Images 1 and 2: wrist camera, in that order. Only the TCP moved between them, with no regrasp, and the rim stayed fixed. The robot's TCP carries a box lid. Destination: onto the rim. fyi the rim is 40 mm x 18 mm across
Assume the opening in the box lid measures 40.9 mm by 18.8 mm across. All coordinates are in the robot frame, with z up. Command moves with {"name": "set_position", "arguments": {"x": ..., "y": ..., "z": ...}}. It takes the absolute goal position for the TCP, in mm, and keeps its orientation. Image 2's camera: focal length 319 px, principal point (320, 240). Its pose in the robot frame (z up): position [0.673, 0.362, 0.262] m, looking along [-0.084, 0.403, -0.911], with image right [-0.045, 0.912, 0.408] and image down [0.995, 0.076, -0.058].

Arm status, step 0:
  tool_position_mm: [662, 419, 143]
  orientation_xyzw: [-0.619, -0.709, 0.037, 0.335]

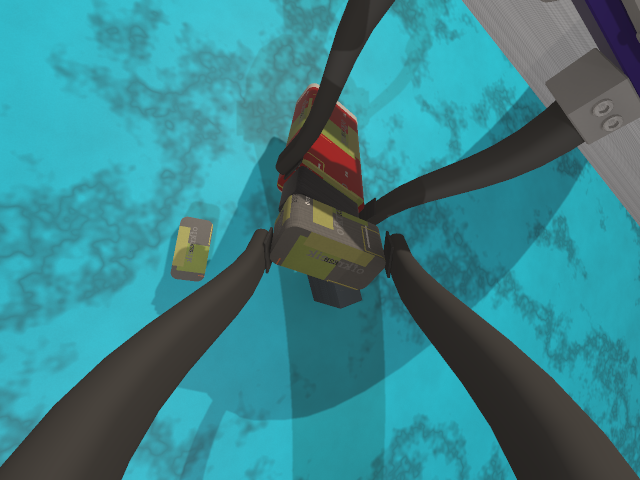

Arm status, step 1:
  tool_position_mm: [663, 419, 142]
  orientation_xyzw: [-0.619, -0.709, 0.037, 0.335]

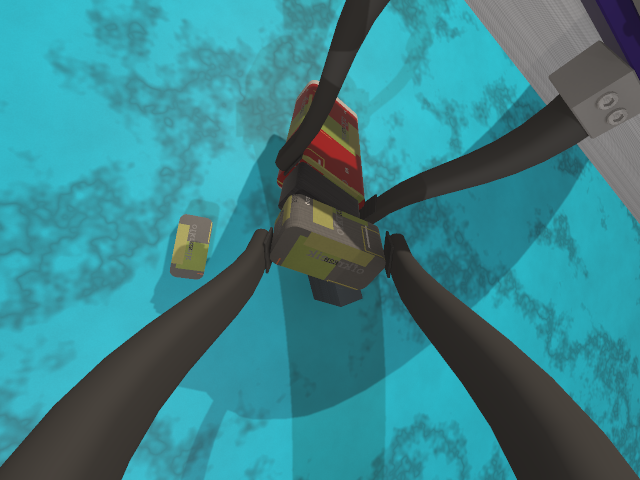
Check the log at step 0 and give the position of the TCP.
[662, 419, 143]
